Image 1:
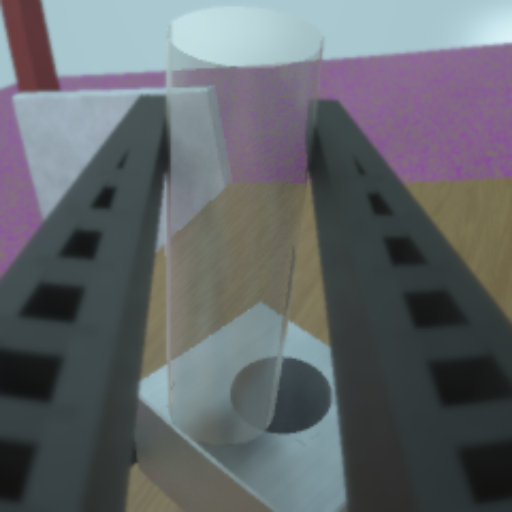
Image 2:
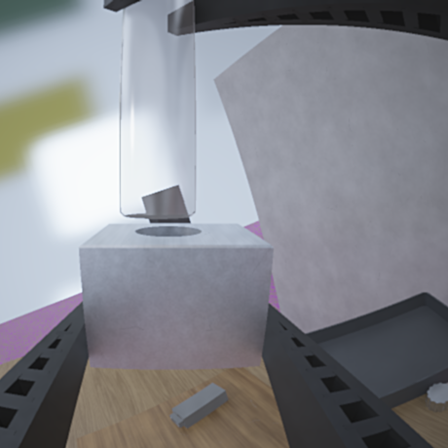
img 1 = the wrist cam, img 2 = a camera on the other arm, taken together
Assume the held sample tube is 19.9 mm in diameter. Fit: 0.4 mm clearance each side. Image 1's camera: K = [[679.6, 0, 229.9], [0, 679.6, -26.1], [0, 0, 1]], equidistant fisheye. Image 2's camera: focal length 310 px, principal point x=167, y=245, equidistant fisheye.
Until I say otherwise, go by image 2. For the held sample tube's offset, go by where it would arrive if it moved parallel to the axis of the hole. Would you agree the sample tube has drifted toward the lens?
Yes
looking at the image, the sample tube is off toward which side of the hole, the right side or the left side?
the left side
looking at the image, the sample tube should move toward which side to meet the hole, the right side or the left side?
the right side
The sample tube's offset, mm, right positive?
-3 mm
